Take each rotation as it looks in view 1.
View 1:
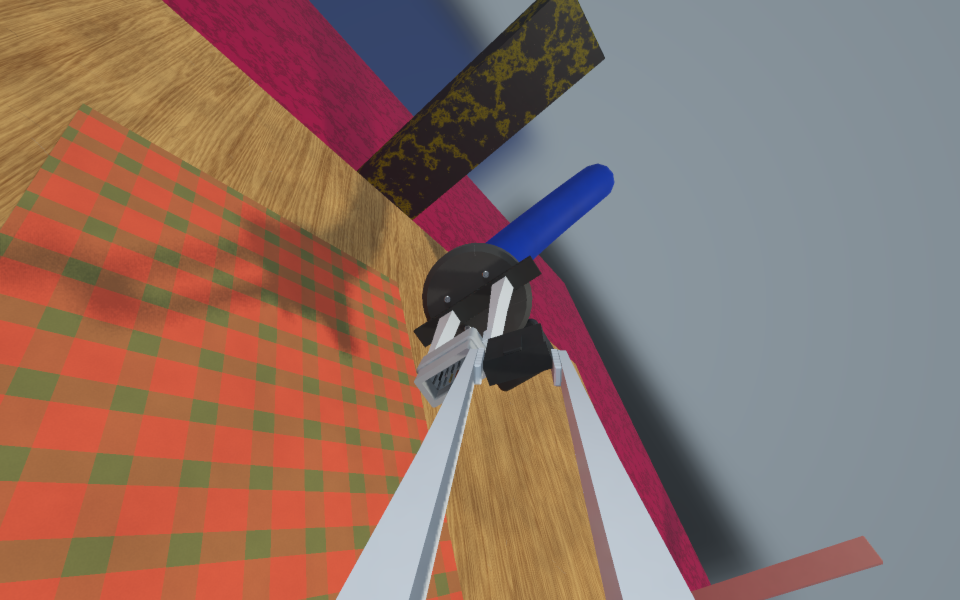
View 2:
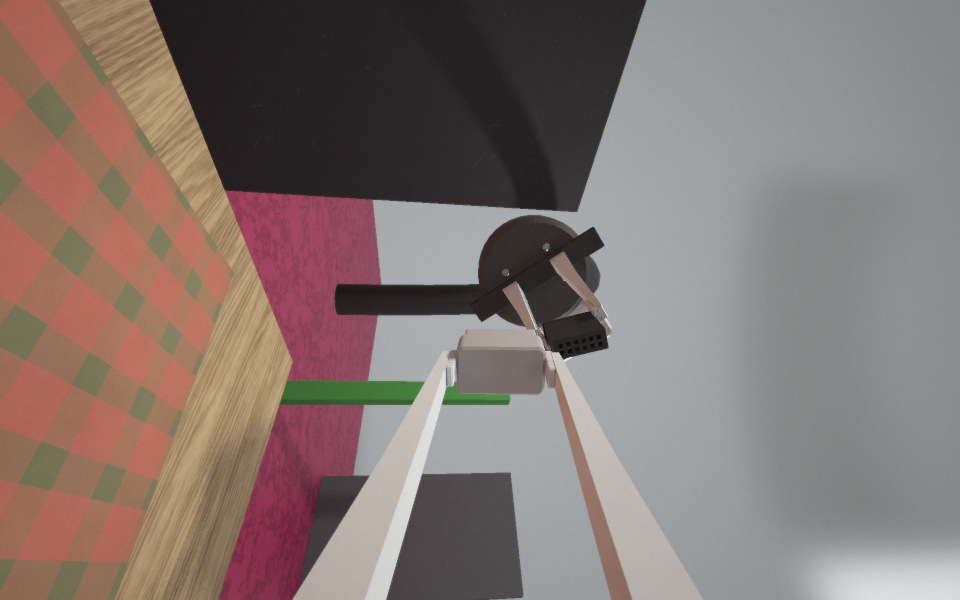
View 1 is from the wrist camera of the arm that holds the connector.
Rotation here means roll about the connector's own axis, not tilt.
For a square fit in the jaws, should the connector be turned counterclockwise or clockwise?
Clockwise
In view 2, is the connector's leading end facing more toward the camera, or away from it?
Toward
